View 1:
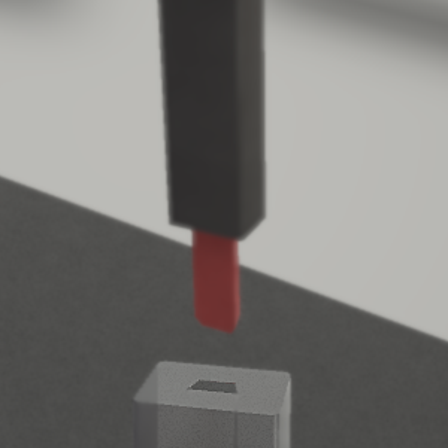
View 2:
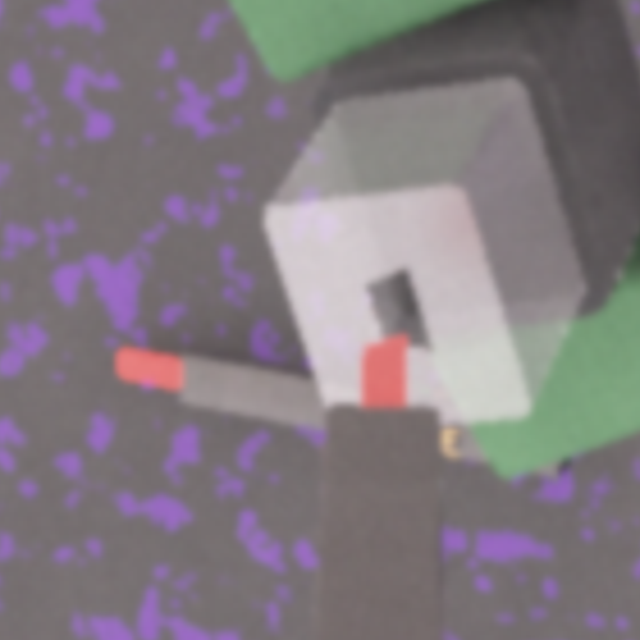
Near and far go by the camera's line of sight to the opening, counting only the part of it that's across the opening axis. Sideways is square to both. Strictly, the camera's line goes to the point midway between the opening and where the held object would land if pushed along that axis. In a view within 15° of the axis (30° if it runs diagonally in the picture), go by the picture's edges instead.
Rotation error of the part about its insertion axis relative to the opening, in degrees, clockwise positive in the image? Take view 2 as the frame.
+17
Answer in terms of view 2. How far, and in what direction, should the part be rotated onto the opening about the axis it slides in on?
17 degrees counterclockwise
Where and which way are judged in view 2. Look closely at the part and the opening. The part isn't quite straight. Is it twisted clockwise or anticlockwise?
clockwise
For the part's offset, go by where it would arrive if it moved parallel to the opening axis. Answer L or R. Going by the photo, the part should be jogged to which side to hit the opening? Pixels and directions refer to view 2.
L
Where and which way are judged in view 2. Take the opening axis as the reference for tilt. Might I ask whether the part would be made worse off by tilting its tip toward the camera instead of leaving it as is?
No
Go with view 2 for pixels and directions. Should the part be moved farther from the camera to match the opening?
Yes
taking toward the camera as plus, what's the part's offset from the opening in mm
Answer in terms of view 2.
+1.5 mm
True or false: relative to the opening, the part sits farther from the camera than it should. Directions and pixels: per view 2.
False
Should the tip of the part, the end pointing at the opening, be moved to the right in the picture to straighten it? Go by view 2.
Yes
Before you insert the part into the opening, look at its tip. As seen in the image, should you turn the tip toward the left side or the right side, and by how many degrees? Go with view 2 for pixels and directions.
The right side, 12 degrees
